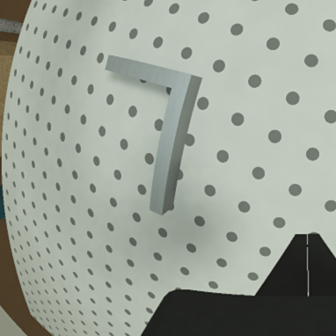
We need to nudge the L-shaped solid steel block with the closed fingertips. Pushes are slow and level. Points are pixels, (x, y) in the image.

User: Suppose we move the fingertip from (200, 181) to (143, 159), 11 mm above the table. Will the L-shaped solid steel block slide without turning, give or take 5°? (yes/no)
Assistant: no
